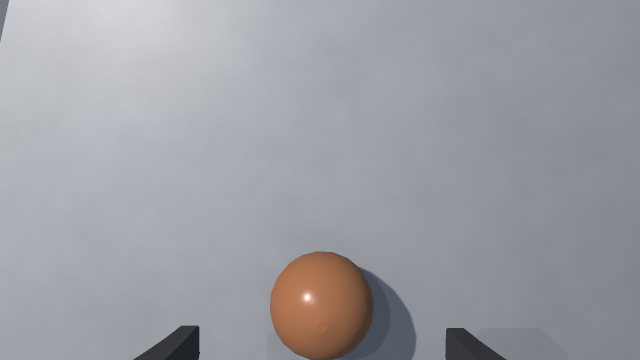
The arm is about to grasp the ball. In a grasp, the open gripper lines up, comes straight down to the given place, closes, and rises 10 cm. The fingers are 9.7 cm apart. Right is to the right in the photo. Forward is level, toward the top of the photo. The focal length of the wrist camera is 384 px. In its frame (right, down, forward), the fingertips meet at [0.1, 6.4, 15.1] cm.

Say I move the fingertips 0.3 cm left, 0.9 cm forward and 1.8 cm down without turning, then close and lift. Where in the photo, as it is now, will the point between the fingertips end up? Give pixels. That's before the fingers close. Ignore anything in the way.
[316, 301]

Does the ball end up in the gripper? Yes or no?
No

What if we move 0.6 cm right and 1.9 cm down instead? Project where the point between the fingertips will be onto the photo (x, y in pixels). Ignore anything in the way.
[335, 321]
